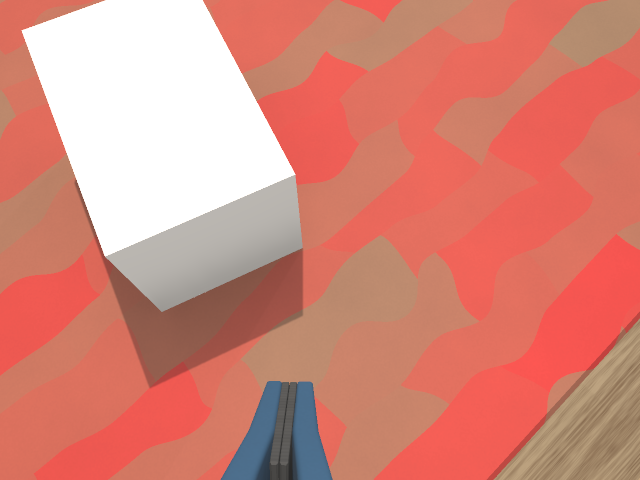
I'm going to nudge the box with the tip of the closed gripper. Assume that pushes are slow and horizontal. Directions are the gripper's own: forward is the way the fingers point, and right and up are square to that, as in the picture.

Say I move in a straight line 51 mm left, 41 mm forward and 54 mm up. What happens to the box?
It slides, and turns clockwise by about 20° (seen from above).
